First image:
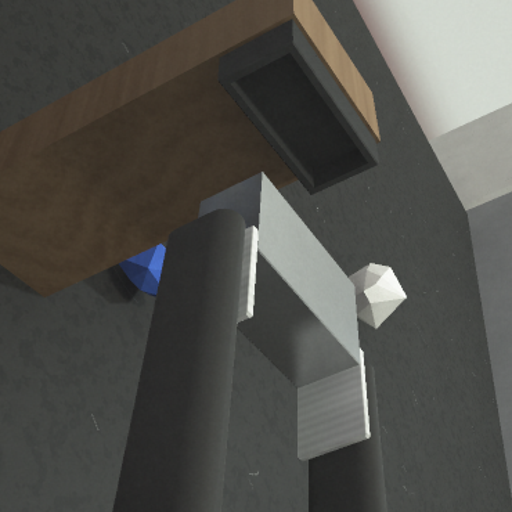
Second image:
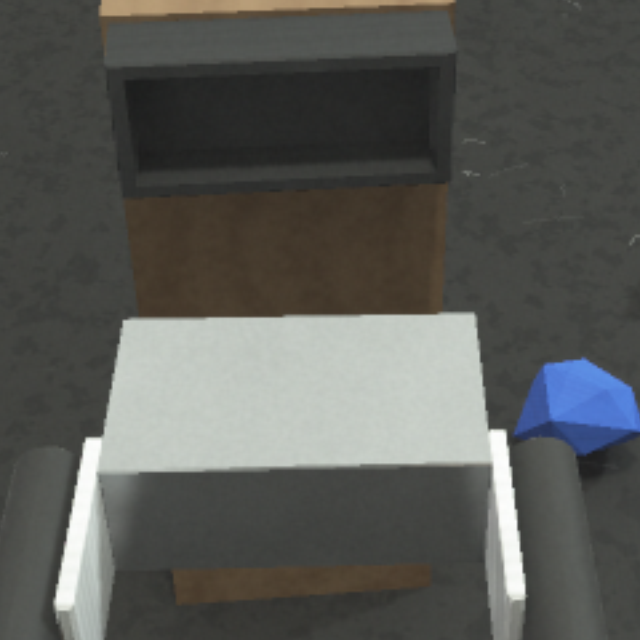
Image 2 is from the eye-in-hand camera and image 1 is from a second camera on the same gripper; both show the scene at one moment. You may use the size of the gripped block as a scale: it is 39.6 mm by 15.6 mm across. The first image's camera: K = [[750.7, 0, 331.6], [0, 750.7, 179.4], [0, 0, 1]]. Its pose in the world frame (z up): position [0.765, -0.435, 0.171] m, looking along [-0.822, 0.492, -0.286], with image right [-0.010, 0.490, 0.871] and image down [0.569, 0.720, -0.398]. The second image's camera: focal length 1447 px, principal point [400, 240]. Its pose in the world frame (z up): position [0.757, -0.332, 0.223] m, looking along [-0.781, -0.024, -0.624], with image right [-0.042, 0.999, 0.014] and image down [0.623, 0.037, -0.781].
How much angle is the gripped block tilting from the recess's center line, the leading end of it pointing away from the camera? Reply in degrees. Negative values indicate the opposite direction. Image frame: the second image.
1
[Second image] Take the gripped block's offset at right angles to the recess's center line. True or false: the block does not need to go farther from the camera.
True
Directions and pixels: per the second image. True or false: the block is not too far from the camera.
False
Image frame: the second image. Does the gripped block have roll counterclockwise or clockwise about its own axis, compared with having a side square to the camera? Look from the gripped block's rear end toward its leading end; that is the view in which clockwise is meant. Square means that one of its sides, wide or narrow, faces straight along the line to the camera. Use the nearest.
Counterclockwise
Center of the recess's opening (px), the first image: [303, 125]
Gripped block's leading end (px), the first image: [281, 245]
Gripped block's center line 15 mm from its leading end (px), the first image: [280, 294]
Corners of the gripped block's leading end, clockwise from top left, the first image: [200, 201], [262, 170], [354, 284], [297, 308]
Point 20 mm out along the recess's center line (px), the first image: [305, 176]
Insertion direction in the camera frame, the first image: [-0.06, -0.67, 0.74]
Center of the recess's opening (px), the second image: [285, 127]
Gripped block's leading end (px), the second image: [302, 365]
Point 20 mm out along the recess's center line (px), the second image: [291, 218]
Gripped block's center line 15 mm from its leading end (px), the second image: [299, 460]
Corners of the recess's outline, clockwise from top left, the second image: [123, 79], [439, 66], [435, 172], [136, 186]
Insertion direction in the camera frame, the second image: [-0.10, -0.62, 0.78]
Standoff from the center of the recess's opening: 38.8 mm
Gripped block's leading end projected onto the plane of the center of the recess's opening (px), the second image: [288, 170]
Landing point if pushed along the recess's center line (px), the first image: [280, 137]
